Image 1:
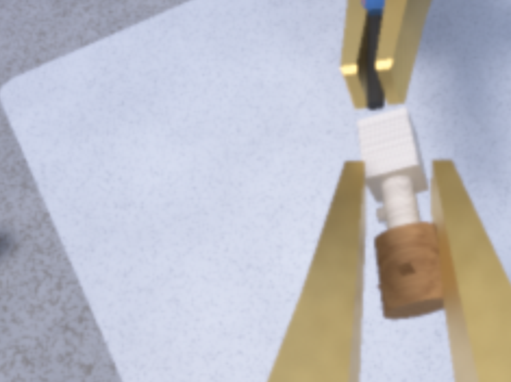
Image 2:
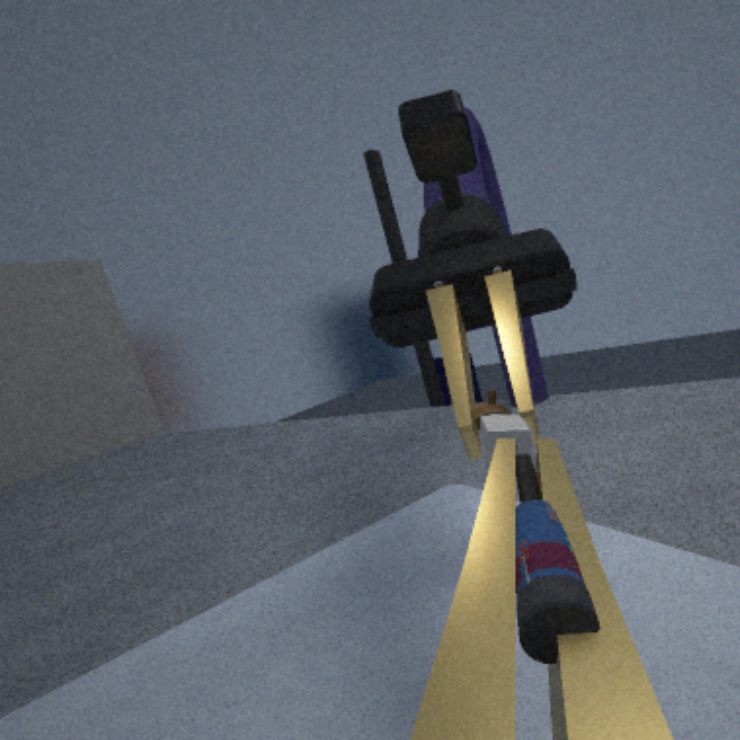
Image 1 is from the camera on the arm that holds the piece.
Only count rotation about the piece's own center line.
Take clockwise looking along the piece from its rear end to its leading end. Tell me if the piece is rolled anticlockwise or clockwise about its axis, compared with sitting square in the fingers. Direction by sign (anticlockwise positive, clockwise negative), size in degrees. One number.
+15
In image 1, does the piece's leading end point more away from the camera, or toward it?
Away
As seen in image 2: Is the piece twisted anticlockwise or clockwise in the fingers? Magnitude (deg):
15 deg clockwise
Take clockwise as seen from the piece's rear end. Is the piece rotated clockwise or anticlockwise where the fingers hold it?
Anticlockwise
